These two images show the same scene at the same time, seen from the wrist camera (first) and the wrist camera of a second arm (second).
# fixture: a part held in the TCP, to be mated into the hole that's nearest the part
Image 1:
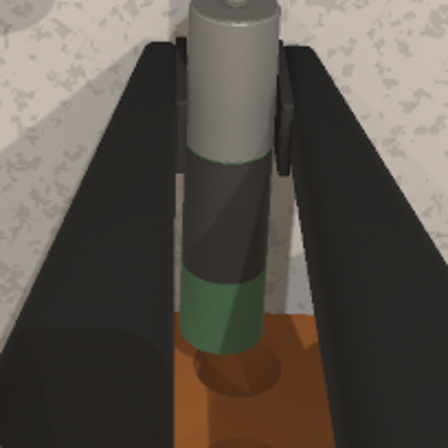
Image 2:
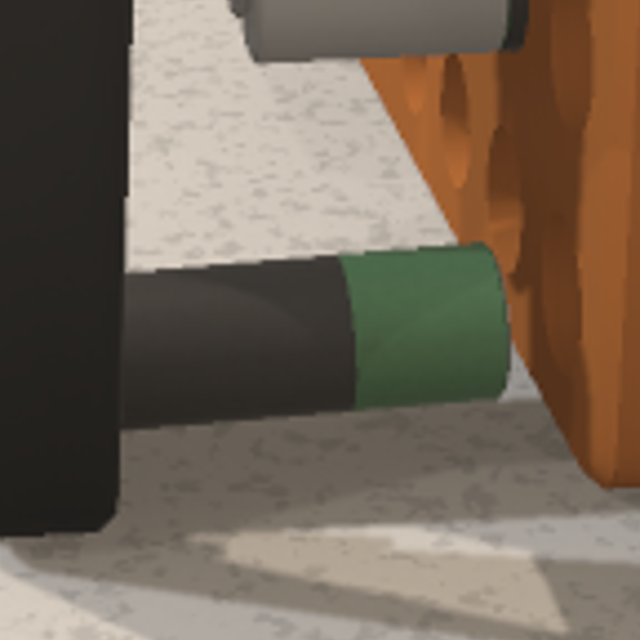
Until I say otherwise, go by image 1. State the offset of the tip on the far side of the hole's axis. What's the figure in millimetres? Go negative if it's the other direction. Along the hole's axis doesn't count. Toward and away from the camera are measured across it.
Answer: 0
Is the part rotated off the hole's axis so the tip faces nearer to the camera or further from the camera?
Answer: nearer
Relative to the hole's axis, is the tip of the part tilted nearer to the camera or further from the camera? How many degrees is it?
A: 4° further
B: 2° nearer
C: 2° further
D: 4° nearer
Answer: B
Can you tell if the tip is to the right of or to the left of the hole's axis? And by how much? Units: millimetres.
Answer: left, 2 mm
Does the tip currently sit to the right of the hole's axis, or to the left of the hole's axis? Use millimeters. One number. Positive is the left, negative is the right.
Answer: 2
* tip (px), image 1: x=220, y=328
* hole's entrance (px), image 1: x=237, y=365
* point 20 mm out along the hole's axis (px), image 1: x=244, y=229
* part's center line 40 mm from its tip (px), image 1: x=233, y=34
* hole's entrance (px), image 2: x=561, y=294
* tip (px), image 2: x=494, y=319
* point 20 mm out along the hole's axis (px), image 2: x=267, y=310
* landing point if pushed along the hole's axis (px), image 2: x=569, y=315
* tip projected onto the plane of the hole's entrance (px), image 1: x=219, y=361
